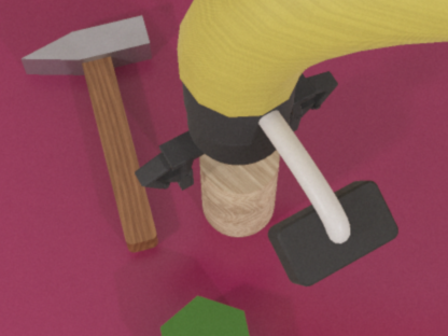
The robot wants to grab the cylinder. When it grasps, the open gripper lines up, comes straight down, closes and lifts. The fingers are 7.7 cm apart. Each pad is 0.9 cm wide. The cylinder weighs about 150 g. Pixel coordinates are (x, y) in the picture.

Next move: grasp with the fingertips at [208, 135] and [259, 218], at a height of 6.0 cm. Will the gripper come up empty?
No.
